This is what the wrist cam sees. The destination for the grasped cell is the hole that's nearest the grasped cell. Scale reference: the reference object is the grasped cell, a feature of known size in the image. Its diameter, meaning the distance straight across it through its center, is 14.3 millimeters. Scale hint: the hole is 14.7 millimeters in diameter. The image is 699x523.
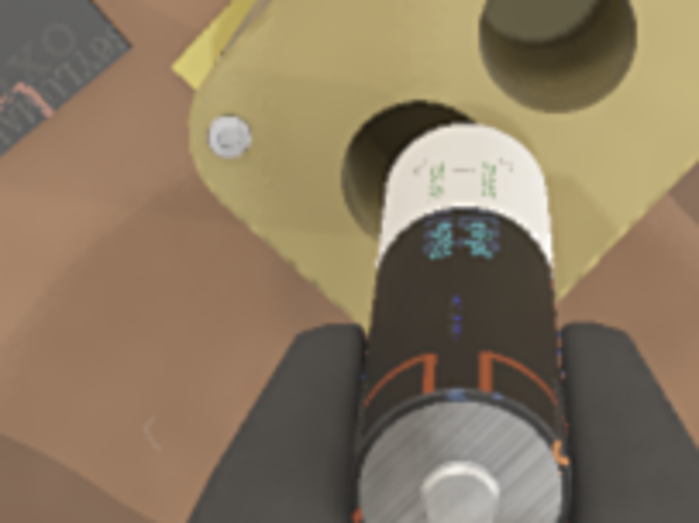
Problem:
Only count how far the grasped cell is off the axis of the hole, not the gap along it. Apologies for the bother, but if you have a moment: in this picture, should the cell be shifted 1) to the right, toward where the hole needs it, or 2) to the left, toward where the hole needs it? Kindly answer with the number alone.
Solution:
2
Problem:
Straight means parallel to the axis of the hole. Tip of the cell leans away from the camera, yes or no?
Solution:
No
